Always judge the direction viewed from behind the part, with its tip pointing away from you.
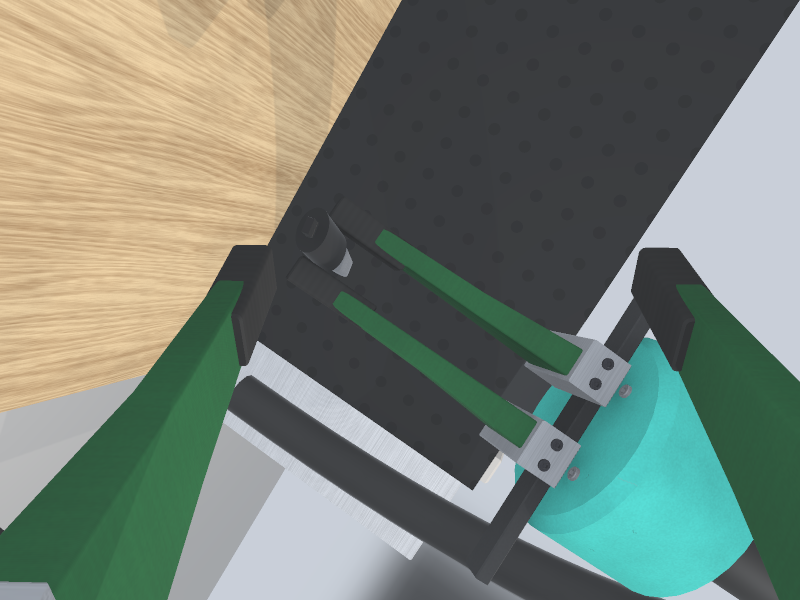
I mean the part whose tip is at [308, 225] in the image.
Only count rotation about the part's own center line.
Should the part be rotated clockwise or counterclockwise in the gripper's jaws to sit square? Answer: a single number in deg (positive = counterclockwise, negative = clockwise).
12.7
